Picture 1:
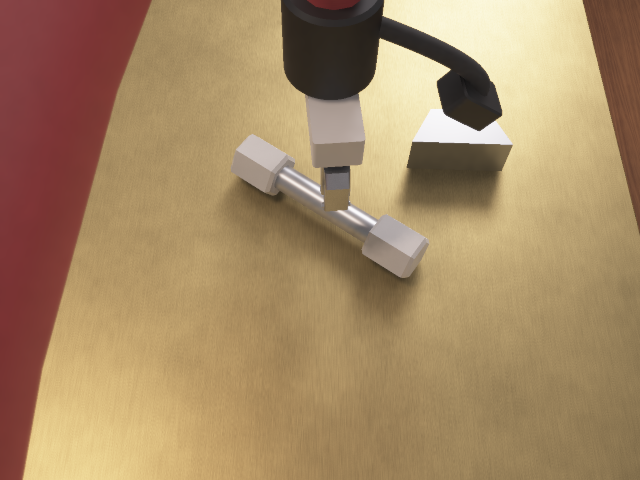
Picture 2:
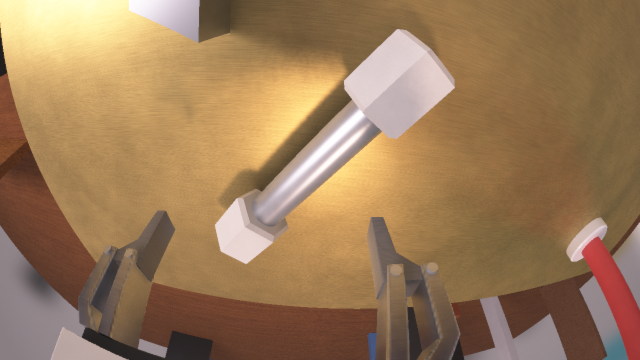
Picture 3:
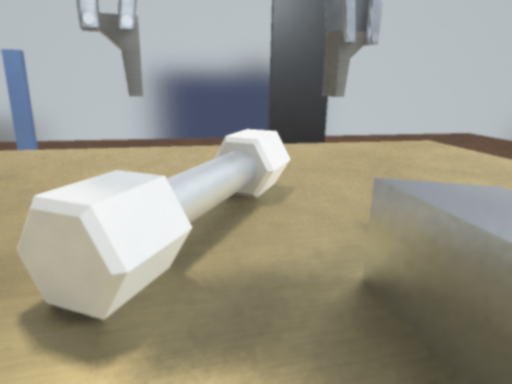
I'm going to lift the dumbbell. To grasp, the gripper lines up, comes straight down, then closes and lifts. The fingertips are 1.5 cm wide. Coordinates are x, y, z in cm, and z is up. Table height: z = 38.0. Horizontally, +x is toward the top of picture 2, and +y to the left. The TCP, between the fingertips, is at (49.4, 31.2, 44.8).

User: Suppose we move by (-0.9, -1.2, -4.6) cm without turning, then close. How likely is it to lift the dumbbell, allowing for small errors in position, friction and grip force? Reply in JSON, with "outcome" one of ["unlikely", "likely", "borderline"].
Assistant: {"outcome": "unlikely"}

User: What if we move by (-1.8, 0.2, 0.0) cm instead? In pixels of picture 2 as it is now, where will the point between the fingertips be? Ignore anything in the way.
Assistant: (263, 249)

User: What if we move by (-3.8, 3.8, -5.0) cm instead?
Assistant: (231, 209)

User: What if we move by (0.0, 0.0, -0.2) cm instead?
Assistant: (262, 223)

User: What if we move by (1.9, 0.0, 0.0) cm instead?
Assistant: (255, 197)

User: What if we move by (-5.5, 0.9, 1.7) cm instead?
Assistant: (258, 306)

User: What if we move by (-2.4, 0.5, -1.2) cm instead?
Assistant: (262, 238)
